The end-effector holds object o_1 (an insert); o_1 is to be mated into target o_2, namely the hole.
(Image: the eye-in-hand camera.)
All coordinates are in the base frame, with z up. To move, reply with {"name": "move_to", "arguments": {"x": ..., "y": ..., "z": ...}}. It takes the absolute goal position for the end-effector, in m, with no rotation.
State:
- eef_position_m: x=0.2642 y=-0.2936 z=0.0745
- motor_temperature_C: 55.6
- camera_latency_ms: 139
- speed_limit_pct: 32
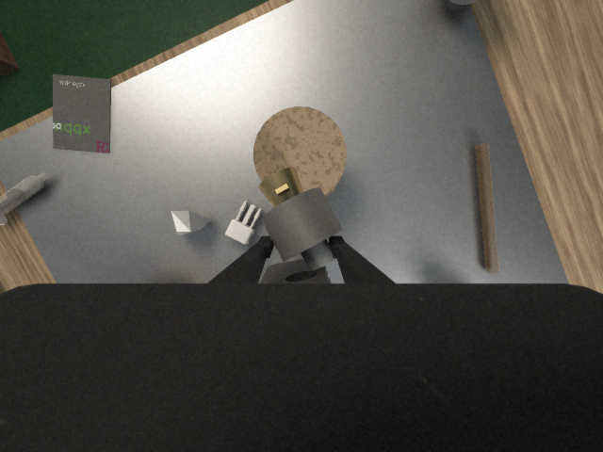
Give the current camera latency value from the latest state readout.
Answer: 139 ms
